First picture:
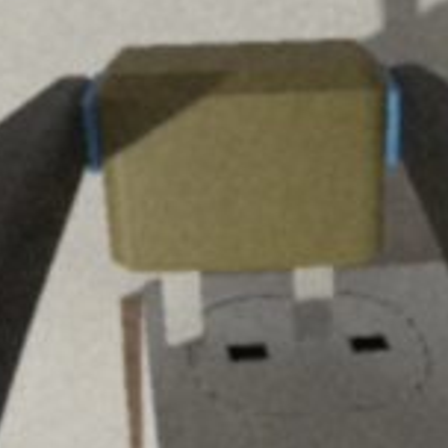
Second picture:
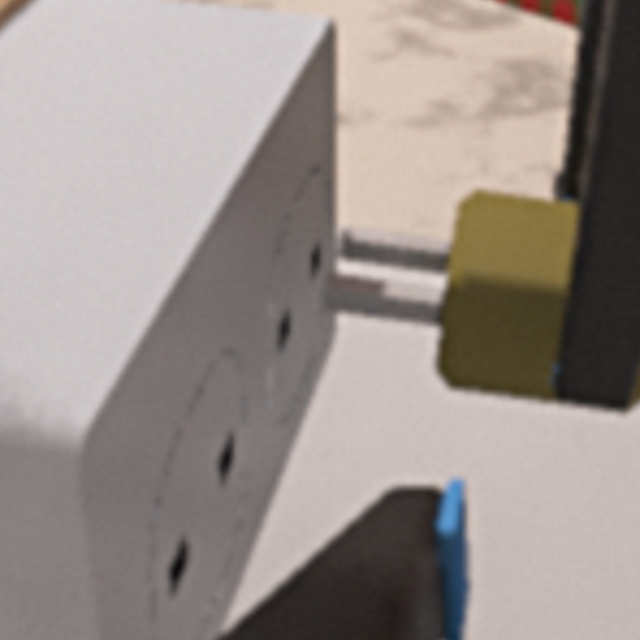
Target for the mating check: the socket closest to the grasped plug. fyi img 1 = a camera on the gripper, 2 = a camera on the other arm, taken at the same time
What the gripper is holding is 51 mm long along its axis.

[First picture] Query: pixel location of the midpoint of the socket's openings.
(309, 348)
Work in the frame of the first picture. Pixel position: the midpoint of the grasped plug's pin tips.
(249, 338)
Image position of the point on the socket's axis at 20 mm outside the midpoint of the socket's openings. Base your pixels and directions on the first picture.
(319, 255)
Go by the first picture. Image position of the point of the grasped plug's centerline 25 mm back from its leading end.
(245, 211)
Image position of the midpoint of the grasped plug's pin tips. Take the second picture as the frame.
(332, 265)
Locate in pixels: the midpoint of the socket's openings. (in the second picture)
(300, 293)
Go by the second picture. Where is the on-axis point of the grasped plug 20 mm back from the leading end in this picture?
(456, 283)
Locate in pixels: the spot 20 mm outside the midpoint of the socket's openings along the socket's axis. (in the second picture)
(429, 307)
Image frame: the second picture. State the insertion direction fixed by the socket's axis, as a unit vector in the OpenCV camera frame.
[-0.99, -0.11, 0.02]
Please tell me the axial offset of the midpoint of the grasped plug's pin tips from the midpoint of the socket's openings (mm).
2.8 mm
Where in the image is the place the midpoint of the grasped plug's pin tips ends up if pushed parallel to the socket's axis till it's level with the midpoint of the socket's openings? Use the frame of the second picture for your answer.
(315, 263)
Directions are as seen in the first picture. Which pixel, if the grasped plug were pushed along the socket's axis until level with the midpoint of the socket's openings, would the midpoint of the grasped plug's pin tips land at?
(248, 350)
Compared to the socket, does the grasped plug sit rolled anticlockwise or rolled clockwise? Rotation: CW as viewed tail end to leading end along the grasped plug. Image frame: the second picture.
clockwise
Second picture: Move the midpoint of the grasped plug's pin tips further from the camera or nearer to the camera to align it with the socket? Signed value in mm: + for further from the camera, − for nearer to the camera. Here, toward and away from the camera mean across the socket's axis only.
-9.6
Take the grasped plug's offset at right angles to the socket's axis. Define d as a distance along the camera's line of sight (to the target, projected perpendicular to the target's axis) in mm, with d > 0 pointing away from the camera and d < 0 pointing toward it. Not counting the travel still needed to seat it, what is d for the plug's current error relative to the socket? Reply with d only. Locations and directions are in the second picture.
9.6
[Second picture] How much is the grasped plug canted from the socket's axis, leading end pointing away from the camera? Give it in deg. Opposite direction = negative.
-6
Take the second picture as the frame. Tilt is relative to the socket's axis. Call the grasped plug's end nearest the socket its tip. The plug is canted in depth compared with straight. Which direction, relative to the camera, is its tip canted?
Toward the camera
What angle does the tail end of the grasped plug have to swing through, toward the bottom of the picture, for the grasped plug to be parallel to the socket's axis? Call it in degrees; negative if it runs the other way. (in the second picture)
-2
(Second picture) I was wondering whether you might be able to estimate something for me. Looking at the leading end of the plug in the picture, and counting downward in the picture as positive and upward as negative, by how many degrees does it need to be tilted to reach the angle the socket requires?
+2°
